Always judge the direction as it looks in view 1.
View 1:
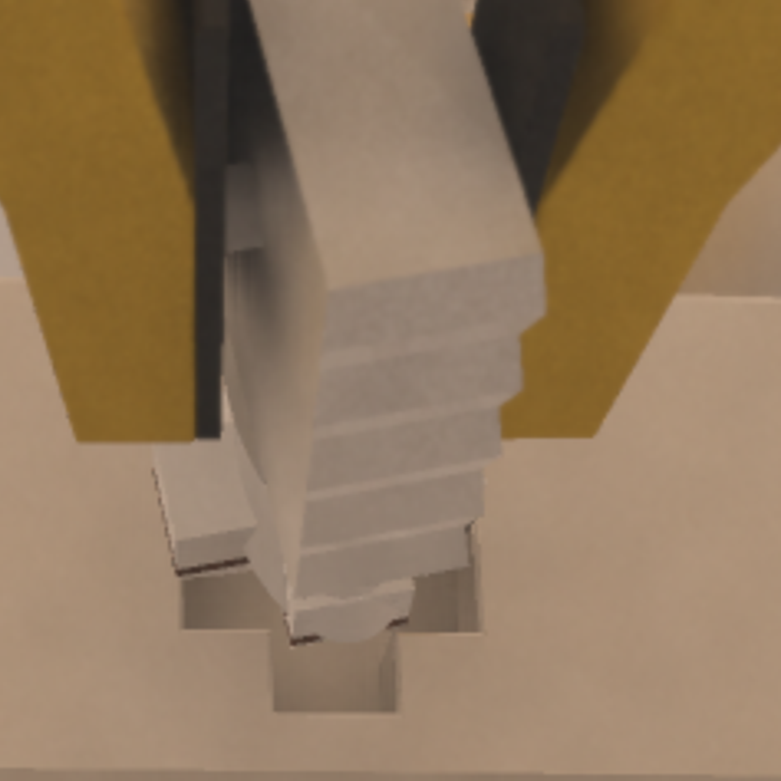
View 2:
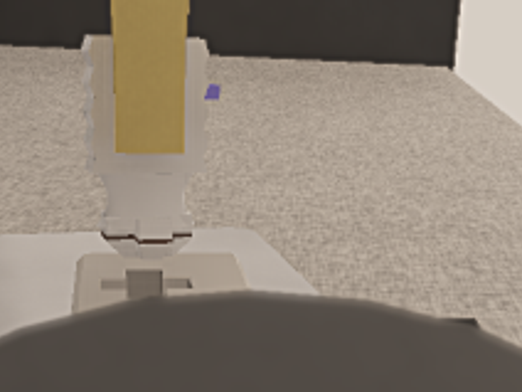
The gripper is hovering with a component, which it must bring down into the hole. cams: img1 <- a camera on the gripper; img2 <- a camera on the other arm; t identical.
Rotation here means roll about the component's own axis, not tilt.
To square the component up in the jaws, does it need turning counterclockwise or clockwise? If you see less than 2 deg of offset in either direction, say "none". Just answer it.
clockwise
